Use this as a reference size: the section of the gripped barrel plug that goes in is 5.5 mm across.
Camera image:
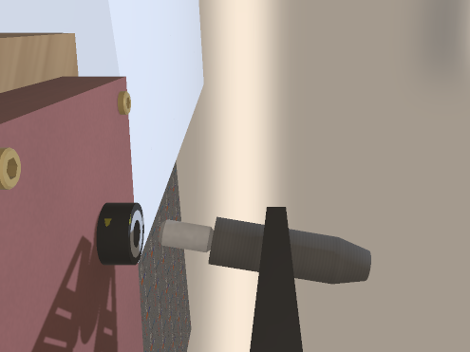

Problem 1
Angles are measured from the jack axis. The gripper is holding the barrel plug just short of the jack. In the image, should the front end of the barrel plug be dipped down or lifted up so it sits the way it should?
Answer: down
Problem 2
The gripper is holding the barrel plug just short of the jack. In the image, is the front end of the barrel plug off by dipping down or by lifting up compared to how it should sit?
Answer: up
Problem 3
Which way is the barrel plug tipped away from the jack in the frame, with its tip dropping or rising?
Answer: rising
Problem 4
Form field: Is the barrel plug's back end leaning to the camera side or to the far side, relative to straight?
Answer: The back end leans 5.2° to the far side.
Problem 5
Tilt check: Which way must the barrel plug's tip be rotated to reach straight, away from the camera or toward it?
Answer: The tip must be rotated 5.2° away from the camera.
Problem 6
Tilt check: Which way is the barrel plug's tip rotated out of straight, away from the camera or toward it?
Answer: The tip is rotated 5.2° toward the camera.
